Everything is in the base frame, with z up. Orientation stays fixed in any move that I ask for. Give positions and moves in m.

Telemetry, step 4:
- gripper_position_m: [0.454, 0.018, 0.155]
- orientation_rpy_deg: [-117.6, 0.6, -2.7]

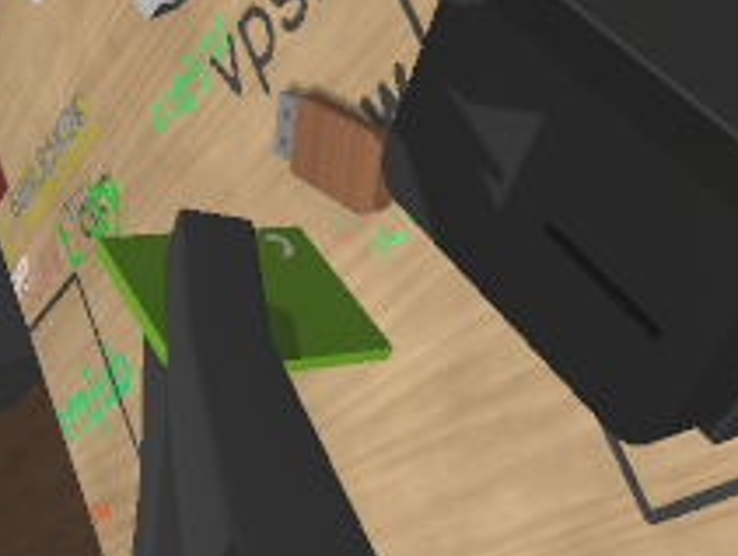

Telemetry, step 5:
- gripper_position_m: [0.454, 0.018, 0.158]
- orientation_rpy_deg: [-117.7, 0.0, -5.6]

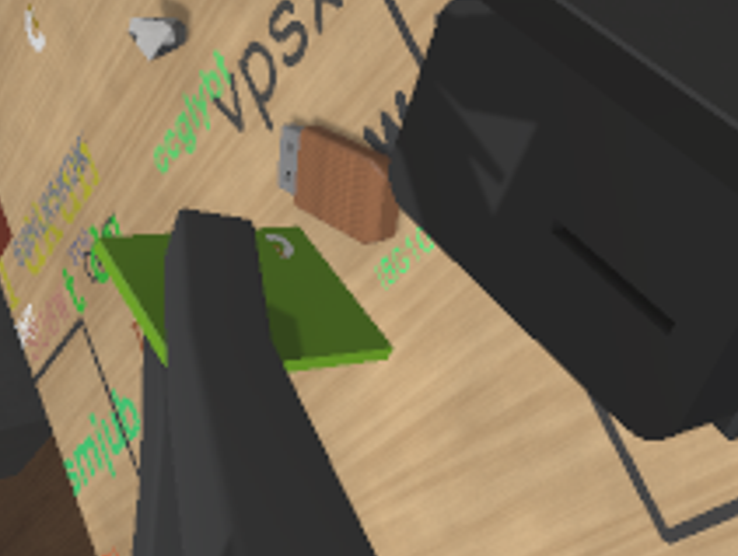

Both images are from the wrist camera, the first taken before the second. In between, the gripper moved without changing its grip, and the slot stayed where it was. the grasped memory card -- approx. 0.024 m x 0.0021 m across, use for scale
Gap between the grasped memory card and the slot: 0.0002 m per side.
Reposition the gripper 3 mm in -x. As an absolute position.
[0.451, 0.018, 0.158]
